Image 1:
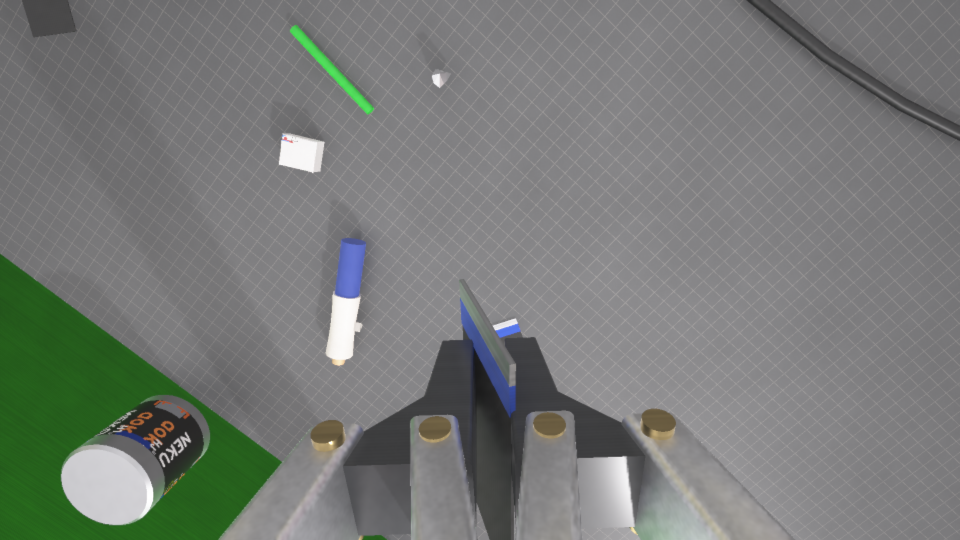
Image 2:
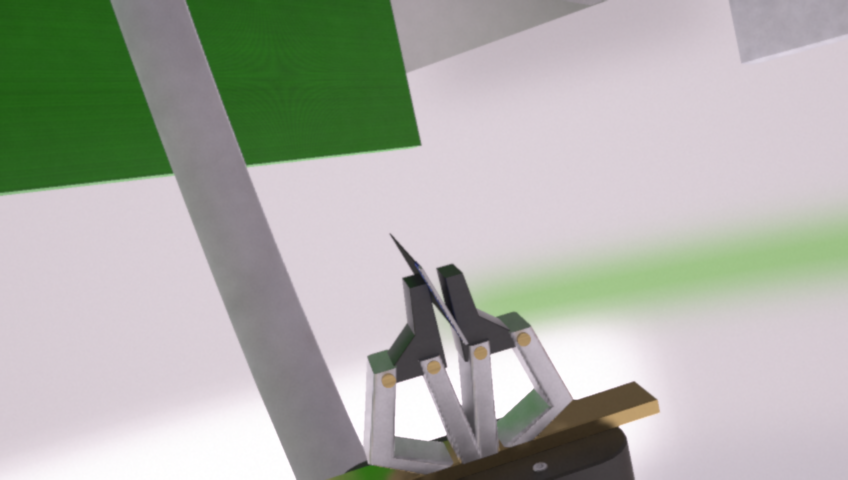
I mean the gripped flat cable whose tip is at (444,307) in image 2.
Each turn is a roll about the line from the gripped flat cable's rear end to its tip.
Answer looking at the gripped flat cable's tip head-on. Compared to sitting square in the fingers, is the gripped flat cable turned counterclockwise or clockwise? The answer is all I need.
Counterclockwise

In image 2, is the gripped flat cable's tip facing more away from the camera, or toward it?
Toward

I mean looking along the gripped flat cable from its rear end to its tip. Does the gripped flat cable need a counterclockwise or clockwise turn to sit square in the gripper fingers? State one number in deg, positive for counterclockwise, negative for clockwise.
17

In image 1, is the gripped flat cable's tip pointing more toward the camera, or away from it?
Toward

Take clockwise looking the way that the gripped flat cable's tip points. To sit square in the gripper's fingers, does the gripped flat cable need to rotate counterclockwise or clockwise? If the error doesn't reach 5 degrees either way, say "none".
Counterclockwise
